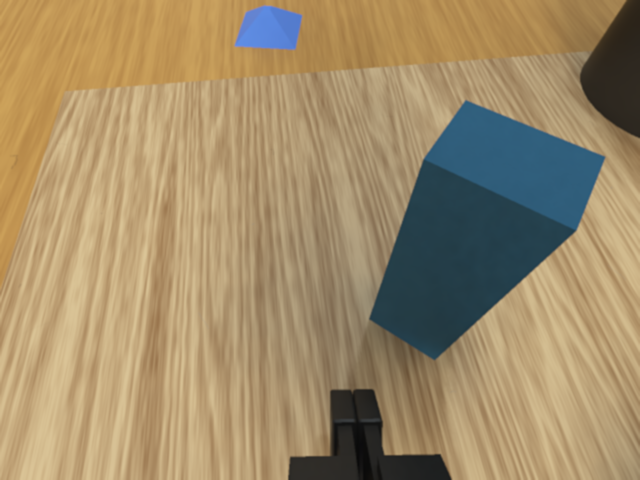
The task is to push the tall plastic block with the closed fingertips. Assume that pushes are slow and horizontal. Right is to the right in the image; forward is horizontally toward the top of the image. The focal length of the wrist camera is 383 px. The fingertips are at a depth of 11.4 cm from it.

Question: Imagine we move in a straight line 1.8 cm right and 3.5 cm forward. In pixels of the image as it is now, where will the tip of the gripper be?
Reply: (398, 312)

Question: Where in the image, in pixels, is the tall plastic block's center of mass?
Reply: (445, 266)

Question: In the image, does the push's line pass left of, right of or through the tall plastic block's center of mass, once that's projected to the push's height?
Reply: Left of it

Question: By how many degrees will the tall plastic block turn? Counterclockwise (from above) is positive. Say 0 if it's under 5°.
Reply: -31

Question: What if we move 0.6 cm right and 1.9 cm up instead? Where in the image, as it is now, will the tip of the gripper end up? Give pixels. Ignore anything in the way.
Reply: (379, 419)

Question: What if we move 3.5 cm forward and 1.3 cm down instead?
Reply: (345, 326)

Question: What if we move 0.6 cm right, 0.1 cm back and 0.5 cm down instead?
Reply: (369, 433)

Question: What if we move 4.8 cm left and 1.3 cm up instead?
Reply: (176, 422)

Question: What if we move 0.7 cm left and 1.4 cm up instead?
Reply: (328, 421)

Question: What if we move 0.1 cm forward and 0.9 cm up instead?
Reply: (354, 421)
